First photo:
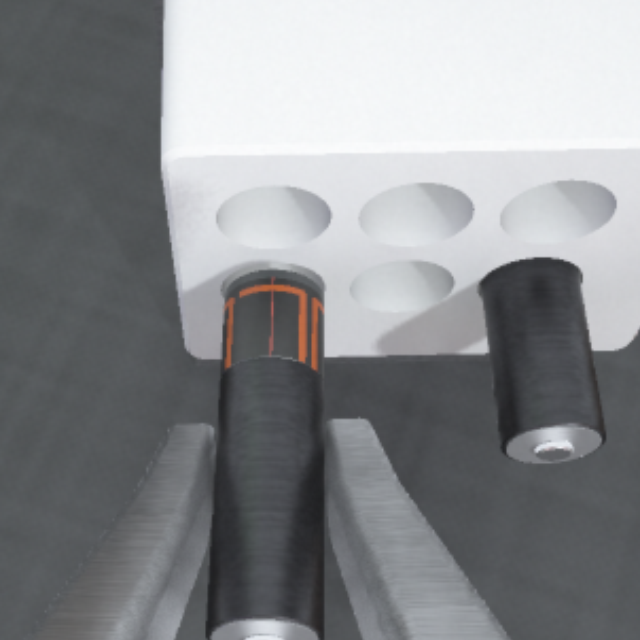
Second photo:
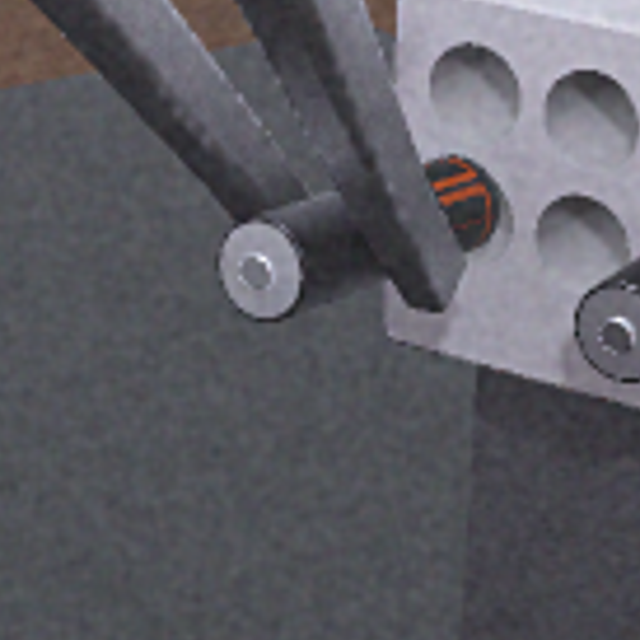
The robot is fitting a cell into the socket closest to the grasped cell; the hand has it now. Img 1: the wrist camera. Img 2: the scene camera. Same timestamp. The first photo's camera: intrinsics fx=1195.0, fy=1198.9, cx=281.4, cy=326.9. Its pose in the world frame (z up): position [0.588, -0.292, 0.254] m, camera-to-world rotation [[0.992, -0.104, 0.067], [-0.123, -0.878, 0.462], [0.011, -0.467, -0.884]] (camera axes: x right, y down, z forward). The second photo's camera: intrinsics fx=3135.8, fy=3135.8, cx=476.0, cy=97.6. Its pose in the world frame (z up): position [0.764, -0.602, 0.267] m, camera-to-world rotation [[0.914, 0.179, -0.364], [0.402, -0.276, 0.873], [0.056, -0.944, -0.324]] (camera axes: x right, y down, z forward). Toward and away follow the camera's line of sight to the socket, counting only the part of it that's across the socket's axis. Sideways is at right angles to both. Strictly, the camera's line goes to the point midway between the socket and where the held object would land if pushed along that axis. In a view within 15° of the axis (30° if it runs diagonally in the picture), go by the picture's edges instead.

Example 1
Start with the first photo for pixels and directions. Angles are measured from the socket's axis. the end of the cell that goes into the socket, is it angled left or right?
right
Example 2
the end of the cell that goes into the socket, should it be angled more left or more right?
left
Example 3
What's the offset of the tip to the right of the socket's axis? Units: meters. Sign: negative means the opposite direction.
0.0002
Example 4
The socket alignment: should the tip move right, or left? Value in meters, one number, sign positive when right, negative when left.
-0.0002
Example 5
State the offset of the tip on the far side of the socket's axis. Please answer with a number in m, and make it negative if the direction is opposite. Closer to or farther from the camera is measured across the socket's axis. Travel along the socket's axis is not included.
-0.0030
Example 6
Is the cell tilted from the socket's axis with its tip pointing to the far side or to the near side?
far side
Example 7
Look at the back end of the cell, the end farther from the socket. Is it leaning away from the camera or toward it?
Toward it
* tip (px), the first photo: (274, 297)
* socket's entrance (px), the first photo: (273, 289)
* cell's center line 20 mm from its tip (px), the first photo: (271, 420)
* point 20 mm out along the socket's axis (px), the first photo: (276, 415)
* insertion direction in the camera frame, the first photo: [-0.03, -0.88, 0.47]
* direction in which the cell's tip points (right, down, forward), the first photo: [0.02, -0.83, 0.55]
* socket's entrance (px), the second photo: (467, 216)
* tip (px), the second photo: (459, 202)
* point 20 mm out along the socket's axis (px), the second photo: (398, 257)
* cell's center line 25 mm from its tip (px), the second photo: (364, 235)
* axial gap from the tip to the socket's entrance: 0.0030 m
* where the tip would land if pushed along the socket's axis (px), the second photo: (469, 197)
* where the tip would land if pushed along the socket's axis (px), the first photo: (274, 279)
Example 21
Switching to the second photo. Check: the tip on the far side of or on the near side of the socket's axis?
near side
